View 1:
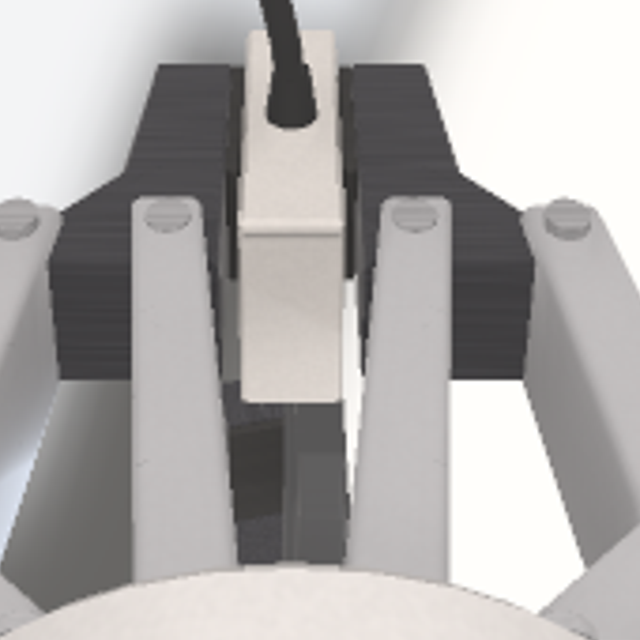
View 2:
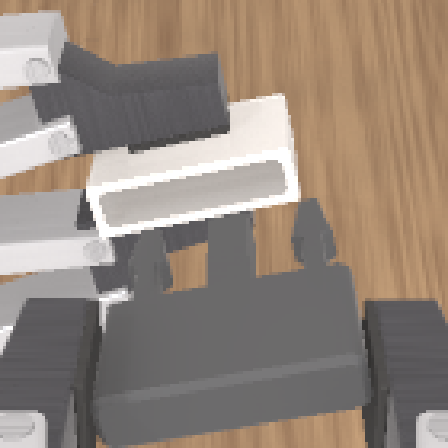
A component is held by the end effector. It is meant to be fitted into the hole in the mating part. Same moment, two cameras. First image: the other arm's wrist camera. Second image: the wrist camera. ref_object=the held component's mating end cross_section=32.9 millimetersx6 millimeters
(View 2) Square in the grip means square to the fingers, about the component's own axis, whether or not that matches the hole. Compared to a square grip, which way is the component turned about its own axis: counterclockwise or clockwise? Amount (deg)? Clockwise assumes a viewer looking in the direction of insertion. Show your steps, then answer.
Across its leading end, its midline runs from [144, 245] to [320, 213]
Square in the fingers, that would run from [142, 229] to [321, 229]
So it's rolled about 12° counterclockwise
Answer: 12 degrees counterclockwise
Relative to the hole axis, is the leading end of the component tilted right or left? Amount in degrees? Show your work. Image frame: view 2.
Leading end at [232, 229]
30 mm back along its center line: [231, 337]
If it were straight, that would be at [231, 337]
The difference has a component of 0.0 px left
At about 7.03 px/mm, that's 0.0 / 7.03 = 0.0 mm
Its tail end leans asin(0.0 / 30) = 0° that way
Answer: 0 degrees
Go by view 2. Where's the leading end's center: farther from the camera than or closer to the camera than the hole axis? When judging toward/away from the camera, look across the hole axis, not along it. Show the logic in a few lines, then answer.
View 2: leading end at [232, 229], hole at [192, 194]
View 1: leading end at [318, 365], hole at [291, 282]
Let g be the gap along the axis, d the offset away from view 2's camera, and s the offset to the right in view 2
s ≈ 7.0 mm
In view 2 it looks 5.4 mm out along the axis: 0.49 g + 0.87 d - 0.03 s = 5.4
In view 1 it looks 10.8 mm out along the axis: 0.75 g + 0.17 d - 0.64 s = 10.8
Solving: g = 21.7 mm, d = -5.8 mm
Answer: closer
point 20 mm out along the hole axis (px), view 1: [291, 403]
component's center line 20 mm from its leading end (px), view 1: [317, 472]
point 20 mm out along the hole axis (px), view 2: [189, 251]
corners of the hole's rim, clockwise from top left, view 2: [96, 194], [280, 157], [289, 193], [107, 229]
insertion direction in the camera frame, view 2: [-0.01, -0.46, 0.89]
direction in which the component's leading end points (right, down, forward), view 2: [-0.01, -0.46, 0.89]
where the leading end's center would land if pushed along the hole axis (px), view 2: [232, 168]
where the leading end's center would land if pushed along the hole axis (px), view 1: [319, 237]
